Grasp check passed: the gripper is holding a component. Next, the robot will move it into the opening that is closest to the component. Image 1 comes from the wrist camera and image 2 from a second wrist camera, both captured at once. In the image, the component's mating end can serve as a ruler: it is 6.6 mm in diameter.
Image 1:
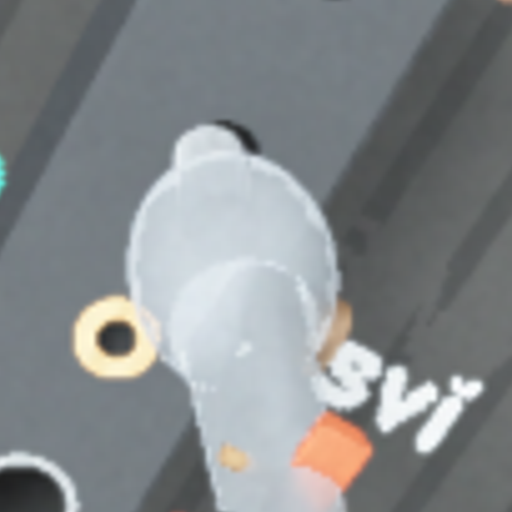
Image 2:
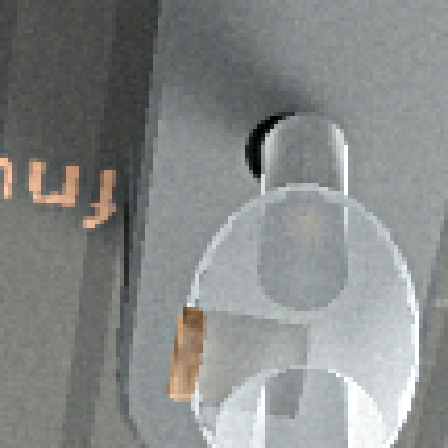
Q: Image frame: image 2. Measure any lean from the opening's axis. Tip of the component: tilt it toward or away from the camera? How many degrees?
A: Toward, 2°
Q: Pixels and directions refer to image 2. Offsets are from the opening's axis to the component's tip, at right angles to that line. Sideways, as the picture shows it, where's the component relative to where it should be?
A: Too far right
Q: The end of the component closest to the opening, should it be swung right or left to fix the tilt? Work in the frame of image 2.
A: It should be swung left.
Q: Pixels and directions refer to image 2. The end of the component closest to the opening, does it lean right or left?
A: It leans right.
